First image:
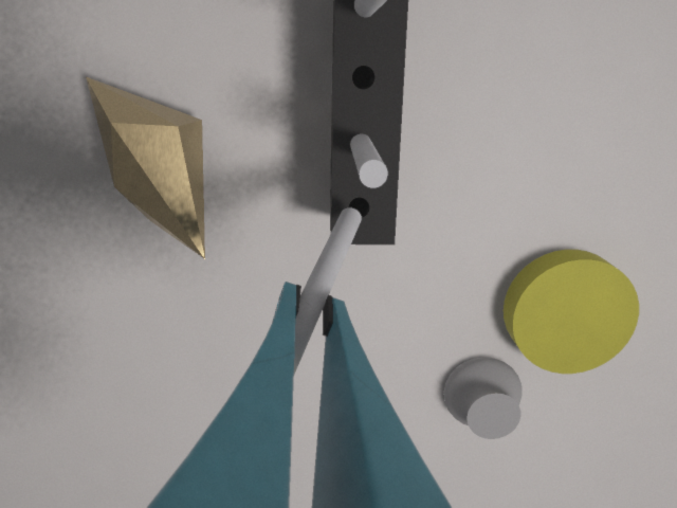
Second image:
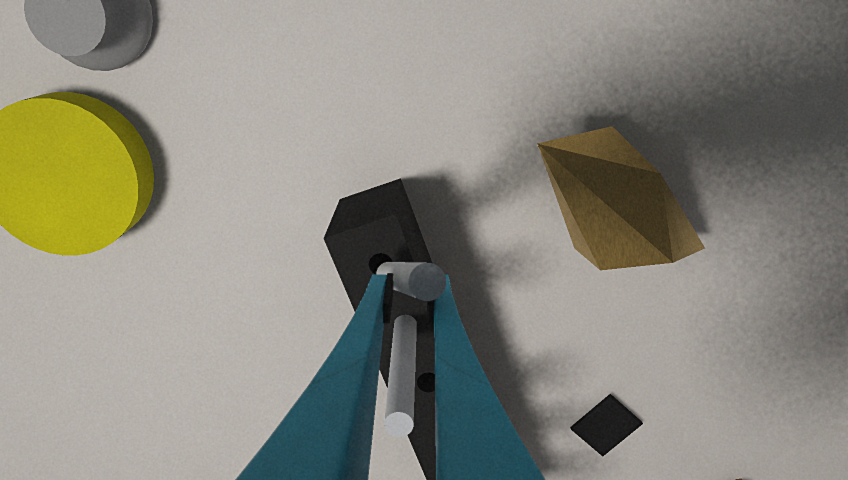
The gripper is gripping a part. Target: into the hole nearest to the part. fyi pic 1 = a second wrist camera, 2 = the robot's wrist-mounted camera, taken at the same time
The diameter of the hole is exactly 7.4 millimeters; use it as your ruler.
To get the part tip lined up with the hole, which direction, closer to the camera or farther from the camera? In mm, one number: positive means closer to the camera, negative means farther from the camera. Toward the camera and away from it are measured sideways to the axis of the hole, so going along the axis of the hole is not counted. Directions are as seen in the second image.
-2.0
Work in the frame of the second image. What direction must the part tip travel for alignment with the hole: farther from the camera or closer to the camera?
farther
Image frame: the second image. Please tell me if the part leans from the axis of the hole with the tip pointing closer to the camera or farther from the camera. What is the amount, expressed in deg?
23° farther
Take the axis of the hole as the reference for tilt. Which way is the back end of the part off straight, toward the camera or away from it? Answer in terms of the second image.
Toward the camera, by 23°.
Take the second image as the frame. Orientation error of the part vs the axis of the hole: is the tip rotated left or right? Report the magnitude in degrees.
6° left
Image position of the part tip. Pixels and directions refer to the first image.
[350, 217]
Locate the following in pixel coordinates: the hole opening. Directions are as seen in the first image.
[359, 207]
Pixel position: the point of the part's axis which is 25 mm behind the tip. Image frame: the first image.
[330, 260]
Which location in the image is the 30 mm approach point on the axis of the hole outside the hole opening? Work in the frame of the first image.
[364, 231]
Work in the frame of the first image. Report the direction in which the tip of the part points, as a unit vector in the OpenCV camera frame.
[0.27, -0.58, 0.77]
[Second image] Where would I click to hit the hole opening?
[380, 264]
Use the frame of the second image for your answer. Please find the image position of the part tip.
[388, 274]
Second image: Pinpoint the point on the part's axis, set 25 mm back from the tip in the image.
[398, 276]
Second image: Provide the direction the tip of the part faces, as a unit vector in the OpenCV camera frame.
[-0.16, 0.03, 0.99]
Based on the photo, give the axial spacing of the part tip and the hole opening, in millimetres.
11.2
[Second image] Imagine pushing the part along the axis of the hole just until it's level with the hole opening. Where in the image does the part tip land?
[390, 259]
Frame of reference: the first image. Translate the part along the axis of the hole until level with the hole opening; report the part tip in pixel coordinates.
[349, 208]
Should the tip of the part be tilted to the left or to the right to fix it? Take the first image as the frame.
The tip should be tilted to the left.
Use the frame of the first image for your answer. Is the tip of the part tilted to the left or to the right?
The tip is tilted to the right.
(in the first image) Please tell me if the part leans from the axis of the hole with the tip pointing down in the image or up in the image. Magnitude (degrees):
17° up
